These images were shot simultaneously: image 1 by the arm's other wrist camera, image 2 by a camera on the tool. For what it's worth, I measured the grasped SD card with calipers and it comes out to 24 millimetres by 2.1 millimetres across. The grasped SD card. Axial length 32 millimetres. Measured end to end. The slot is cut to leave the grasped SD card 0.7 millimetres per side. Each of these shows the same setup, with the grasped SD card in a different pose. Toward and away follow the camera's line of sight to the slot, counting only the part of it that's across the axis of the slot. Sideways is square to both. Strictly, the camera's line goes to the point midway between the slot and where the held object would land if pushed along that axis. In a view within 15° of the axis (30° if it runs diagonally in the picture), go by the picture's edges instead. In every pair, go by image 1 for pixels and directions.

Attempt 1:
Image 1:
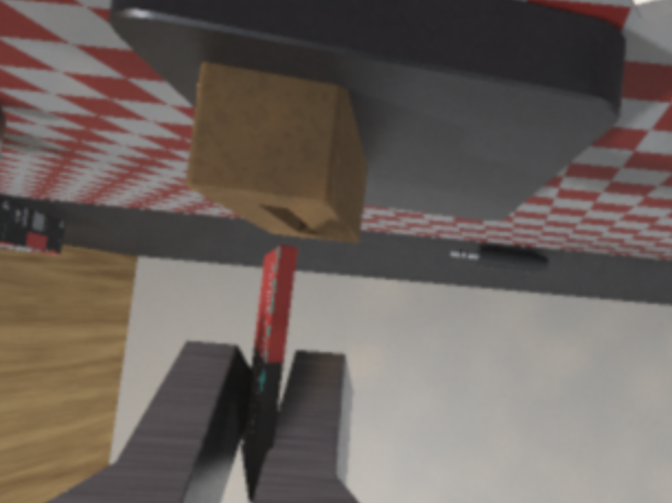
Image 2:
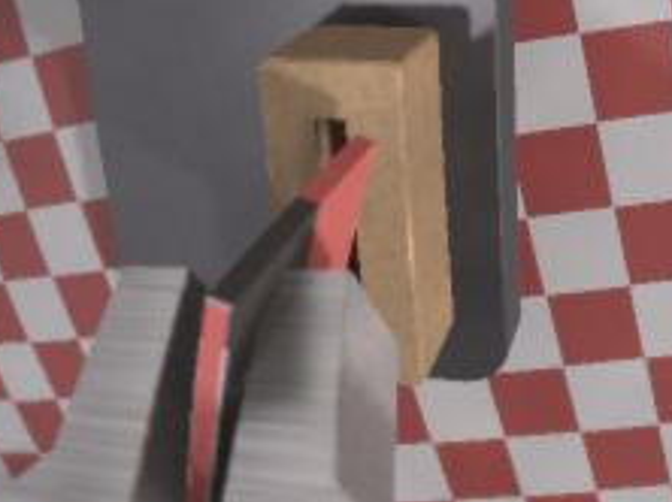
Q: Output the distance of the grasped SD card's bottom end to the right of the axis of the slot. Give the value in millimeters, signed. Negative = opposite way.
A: -1

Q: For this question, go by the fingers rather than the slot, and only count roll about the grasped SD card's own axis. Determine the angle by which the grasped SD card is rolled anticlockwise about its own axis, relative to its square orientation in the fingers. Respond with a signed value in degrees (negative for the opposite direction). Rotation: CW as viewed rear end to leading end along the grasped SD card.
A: -22

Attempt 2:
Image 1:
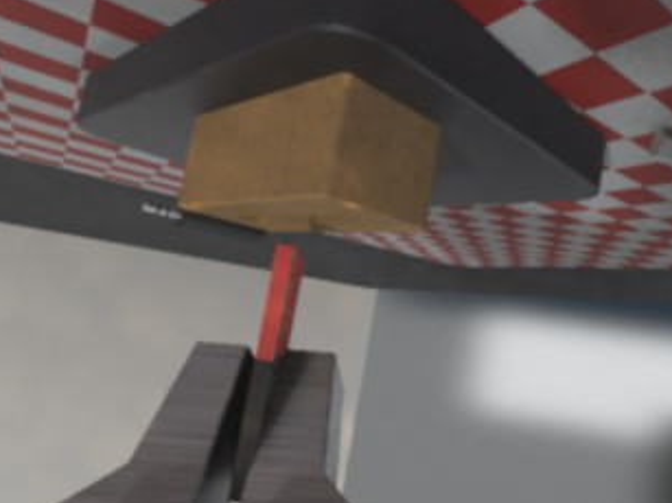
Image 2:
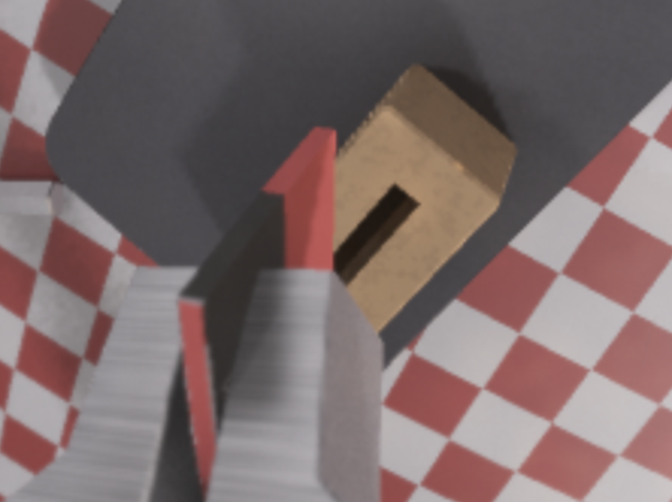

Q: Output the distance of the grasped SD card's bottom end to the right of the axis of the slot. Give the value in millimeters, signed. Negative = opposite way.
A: +1

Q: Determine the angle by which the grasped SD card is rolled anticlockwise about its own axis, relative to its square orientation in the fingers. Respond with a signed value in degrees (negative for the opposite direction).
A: -12

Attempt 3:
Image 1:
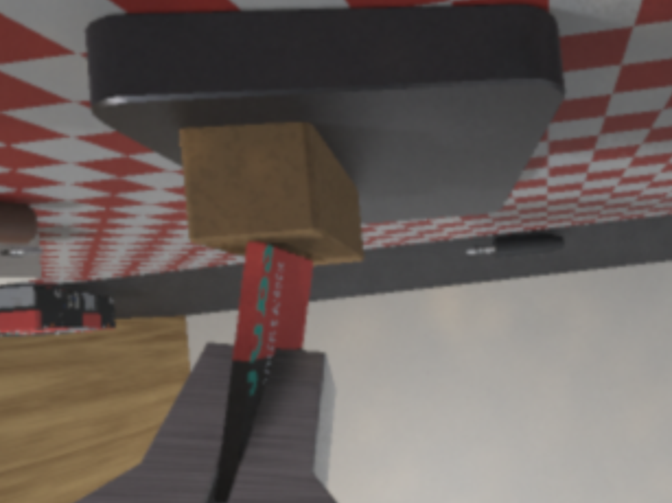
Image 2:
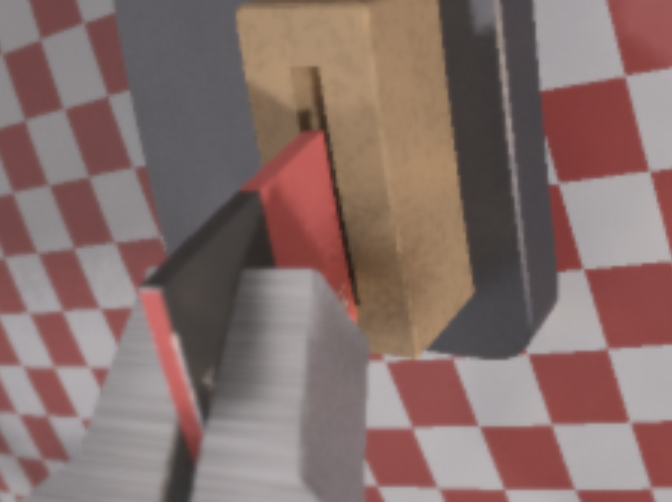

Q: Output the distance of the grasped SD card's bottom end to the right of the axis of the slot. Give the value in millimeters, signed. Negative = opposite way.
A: -2

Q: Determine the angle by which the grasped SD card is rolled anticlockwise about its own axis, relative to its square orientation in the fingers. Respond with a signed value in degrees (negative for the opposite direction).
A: 0

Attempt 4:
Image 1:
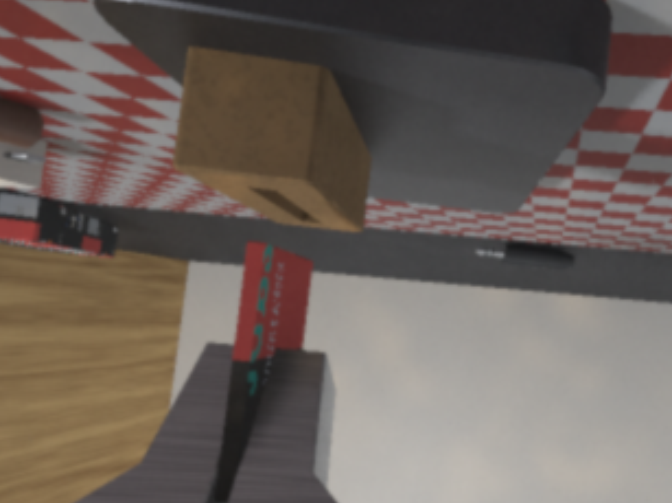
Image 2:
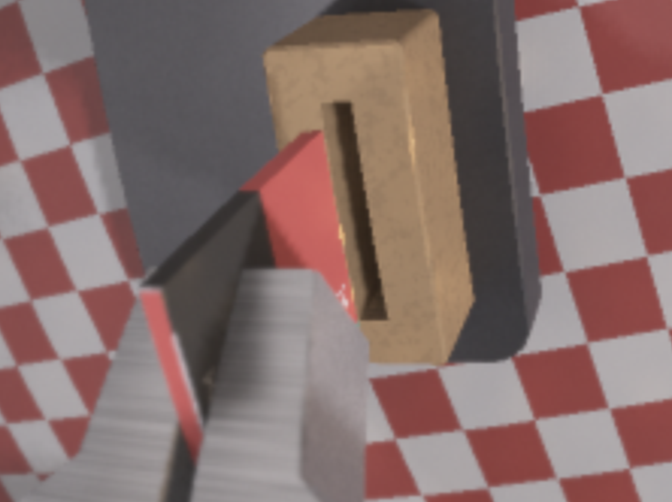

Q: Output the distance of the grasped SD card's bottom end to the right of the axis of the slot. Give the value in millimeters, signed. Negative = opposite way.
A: 0

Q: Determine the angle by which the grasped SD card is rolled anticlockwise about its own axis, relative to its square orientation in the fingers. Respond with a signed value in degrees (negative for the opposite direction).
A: 0

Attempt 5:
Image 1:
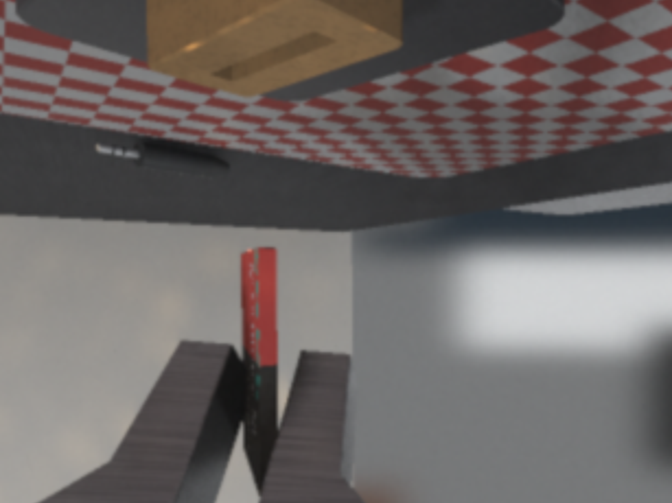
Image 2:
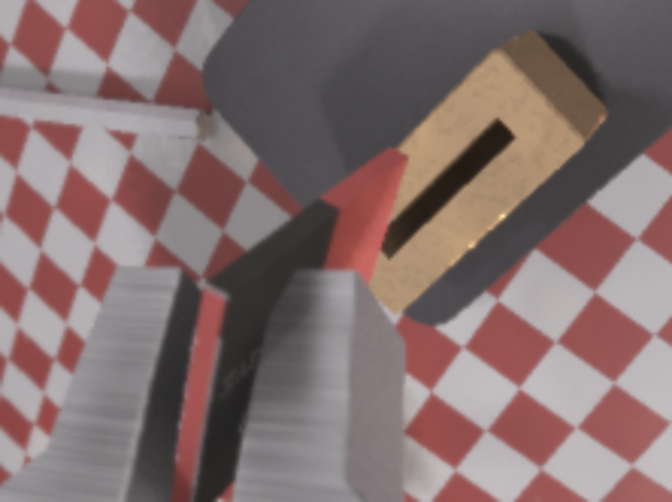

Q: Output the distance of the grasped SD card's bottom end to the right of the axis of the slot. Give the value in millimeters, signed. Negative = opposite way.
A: -2

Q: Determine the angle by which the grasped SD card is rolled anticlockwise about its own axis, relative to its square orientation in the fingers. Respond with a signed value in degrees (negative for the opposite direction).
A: -25
